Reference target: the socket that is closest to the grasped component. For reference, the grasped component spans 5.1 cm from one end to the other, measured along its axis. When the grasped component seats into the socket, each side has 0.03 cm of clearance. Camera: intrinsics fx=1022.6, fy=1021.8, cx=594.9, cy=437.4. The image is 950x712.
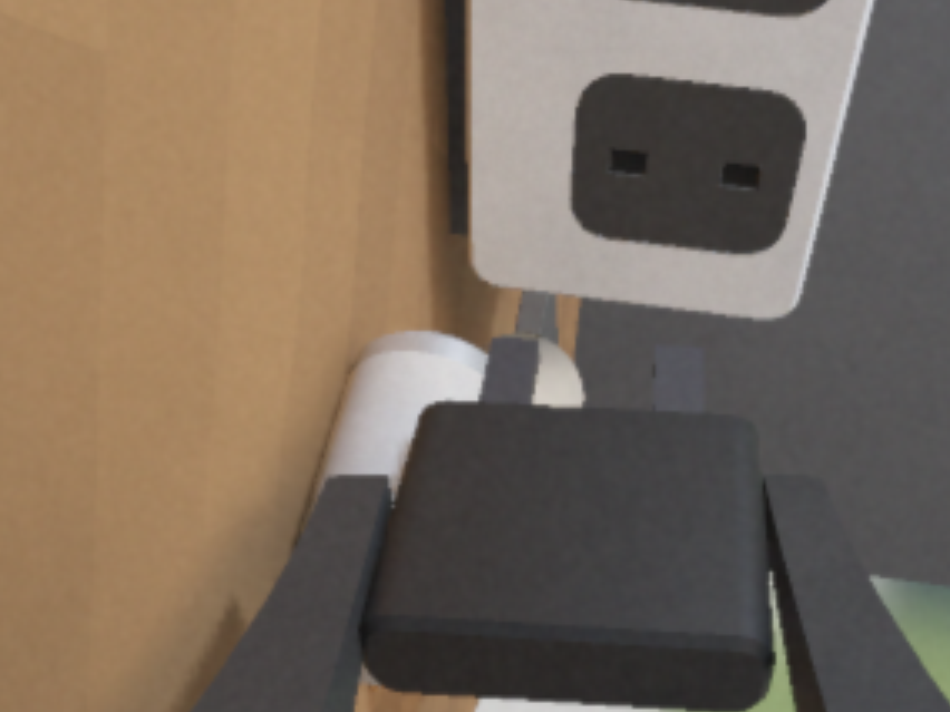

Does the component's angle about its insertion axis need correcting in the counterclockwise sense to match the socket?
No.
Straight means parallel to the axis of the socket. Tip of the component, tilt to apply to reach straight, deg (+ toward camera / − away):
-2°
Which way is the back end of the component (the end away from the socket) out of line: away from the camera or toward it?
Away from the camera
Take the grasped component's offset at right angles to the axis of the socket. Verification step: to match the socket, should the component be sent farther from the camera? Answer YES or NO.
YES
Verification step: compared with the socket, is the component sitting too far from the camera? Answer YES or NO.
NO
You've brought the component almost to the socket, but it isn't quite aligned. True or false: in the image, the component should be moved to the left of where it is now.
False
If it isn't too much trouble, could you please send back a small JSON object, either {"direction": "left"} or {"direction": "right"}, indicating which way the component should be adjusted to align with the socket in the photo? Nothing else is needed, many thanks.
{"direction": "right"}
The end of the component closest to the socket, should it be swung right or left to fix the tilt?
It should be swung right.
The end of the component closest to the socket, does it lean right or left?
It leans left.
